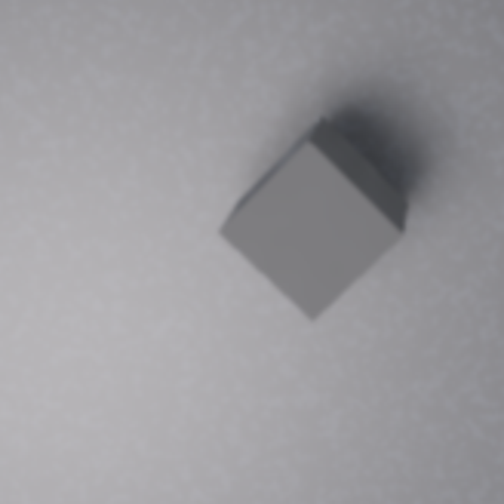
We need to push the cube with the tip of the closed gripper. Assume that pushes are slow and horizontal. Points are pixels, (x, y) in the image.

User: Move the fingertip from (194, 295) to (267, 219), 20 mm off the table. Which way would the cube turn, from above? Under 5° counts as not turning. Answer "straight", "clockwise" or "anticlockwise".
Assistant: clockwise
